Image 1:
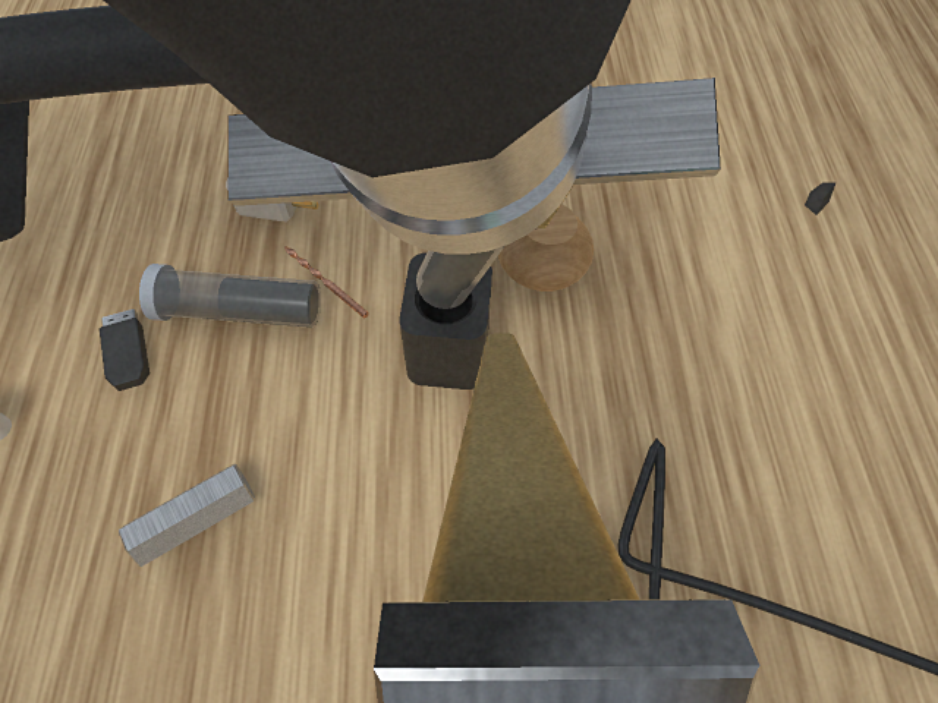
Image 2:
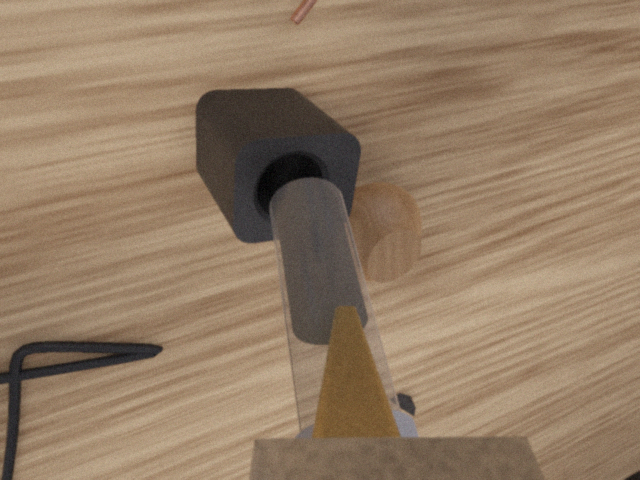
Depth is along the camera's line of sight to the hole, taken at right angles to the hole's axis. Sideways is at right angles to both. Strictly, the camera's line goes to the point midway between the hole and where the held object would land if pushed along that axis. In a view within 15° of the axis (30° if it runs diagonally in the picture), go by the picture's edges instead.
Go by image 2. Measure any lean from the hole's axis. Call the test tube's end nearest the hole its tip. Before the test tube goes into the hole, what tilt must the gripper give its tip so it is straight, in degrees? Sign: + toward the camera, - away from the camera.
-2°
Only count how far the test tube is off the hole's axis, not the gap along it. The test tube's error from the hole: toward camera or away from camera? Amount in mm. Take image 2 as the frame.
Toward camera, 1.0 mm.
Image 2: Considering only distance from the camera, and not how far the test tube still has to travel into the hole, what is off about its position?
It is too close to the camera
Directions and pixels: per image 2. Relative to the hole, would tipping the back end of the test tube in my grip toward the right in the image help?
Yes
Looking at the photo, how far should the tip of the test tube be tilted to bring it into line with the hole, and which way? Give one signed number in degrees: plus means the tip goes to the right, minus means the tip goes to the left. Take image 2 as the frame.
-20°
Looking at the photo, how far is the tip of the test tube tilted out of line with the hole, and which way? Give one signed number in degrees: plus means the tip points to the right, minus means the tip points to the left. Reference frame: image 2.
20°
